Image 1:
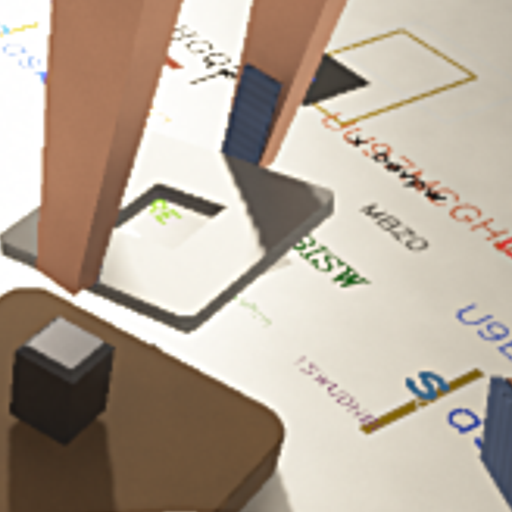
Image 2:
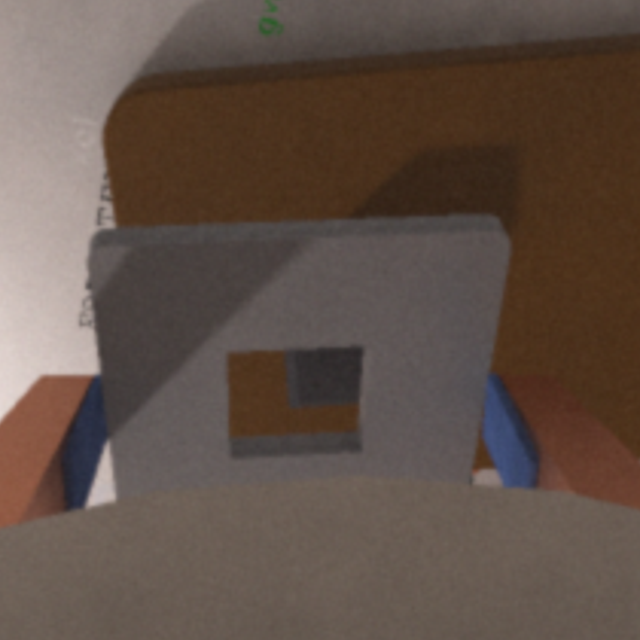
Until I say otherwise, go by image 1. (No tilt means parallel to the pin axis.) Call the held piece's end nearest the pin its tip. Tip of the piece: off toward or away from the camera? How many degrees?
Toward, 2°
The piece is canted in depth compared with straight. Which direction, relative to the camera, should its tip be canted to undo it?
Away from the camera
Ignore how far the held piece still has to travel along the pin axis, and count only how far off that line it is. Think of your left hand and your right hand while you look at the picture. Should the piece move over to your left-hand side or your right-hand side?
It should move over to the left-hand side.
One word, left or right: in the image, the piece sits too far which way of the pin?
right
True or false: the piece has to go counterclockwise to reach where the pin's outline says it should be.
True.
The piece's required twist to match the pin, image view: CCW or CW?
CCW
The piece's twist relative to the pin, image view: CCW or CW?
CW
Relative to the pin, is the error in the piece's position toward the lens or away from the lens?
Toward the lens
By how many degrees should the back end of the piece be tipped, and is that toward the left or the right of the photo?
11°, toward the right.
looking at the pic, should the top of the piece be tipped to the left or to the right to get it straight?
right
